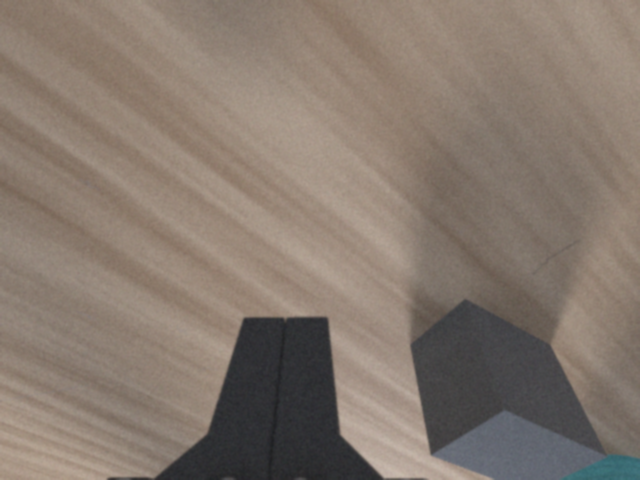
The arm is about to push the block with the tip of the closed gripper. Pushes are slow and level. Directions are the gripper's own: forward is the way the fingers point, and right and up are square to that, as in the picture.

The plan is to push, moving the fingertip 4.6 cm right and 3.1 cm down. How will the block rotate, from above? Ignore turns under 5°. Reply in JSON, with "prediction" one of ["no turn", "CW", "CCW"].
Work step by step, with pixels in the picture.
The push goes from (287, 337) to (472, 416).
In the picture, it goes mostly right.
The center of mass is at (497, 394). Projected to the push's height, it's at (510, 433).
The push's line passes through the center of mass.
Pushing right, through the center of mass, slides it with almost no turn.
Answer: {"prediction": "no turn"}

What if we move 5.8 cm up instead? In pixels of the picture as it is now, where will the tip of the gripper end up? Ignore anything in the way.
(257, 59)
